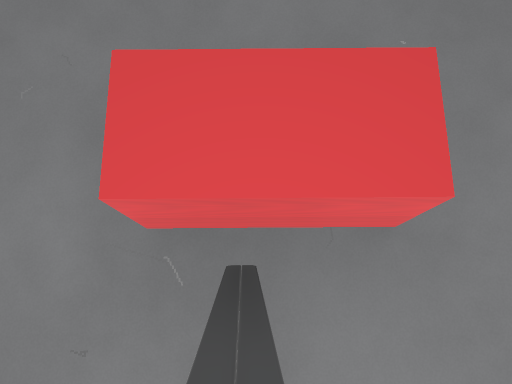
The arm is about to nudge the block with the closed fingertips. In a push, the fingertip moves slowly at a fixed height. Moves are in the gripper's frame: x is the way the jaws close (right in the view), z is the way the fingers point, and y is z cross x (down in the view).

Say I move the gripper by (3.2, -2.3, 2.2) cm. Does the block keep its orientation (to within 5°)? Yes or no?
No
